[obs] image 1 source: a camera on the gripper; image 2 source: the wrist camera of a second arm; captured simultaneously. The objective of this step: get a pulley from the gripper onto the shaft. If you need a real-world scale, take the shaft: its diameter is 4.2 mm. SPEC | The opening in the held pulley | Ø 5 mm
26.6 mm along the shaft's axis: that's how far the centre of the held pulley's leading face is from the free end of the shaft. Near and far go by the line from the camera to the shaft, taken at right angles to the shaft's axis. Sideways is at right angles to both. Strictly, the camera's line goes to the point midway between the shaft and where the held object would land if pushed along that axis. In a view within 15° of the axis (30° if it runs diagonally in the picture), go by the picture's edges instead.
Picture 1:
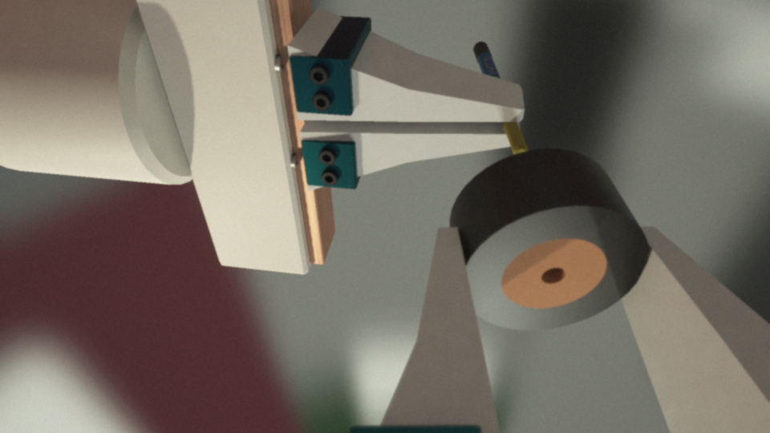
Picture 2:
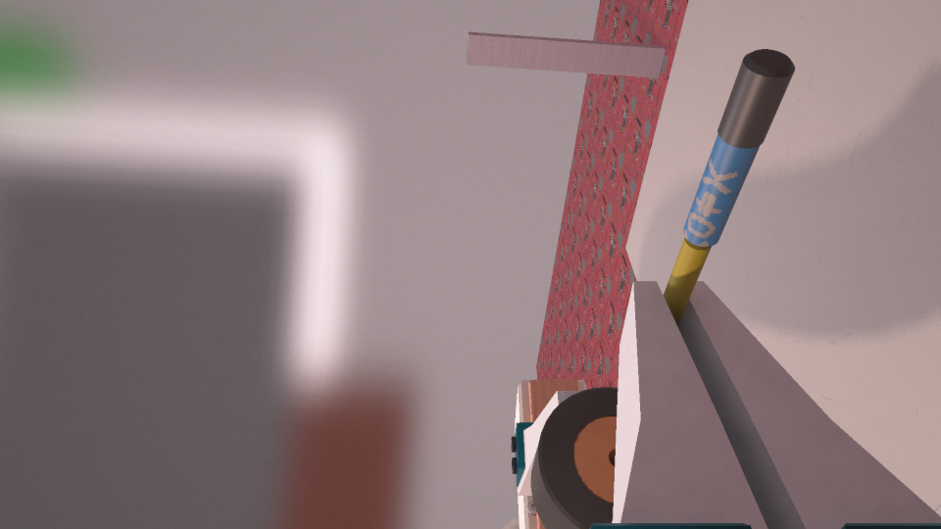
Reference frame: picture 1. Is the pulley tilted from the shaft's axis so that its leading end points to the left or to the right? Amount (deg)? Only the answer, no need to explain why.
1° left
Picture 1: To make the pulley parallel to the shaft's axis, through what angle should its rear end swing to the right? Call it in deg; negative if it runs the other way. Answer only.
-1
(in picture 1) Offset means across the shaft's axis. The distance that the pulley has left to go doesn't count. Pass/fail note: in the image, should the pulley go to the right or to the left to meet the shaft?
To the right
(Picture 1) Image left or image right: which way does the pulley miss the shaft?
Image left
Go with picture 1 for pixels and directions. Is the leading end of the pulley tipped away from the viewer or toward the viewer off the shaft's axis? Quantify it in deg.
2° toward
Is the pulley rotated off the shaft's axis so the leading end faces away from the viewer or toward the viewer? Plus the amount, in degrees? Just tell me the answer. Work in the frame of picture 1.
2° toward
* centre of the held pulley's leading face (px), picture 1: (529, 214)
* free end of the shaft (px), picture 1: (521, 152)
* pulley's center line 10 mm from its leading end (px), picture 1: (540, 243)
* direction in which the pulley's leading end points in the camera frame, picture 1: [-0.05, -0.67, 0.74]
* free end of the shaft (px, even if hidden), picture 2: (639, 388)
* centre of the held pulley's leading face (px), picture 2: (619, 458)
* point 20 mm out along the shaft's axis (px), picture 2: (622, 431)
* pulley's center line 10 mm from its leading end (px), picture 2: (611, 473)
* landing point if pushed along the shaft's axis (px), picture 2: (641, 404)
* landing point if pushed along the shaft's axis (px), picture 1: (508, 153)
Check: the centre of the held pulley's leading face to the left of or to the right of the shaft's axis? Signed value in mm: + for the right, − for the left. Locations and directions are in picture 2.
2
